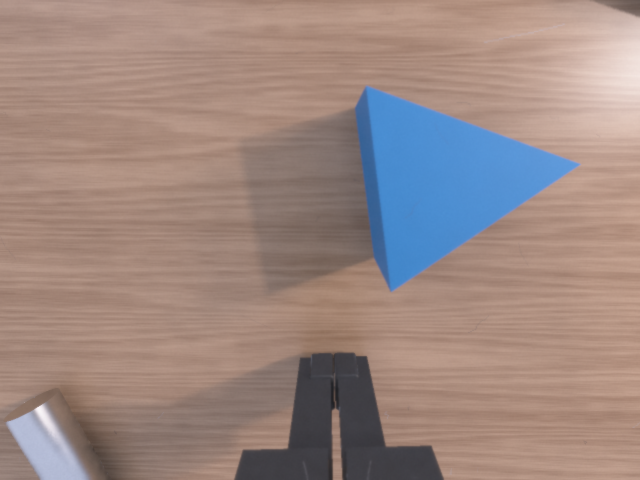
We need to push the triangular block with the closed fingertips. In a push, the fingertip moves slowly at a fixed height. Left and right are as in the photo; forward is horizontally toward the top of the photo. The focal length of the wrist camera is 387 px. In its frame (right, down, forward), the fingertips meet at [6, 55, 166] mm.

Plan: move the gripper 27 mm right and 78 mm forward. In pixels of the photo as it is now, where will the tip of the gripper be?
[404, 185]

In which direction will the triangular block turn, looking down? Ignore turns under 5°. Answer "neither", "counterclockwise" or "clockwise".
clockwise

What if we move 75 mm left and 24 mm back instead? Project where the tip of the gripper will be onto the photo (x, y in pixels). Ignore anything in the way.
[164, 416]
